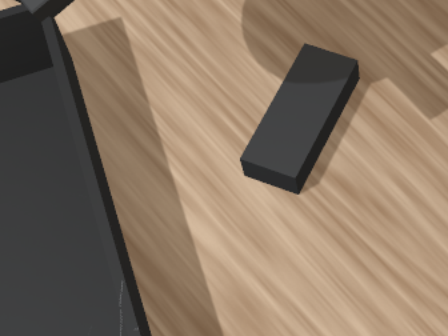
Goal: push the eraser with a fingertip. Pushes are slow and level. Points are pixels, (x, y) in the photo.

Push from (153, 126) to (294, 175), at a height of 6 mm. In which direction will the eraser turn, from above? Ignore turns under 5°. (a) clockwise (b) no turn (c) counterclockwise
c
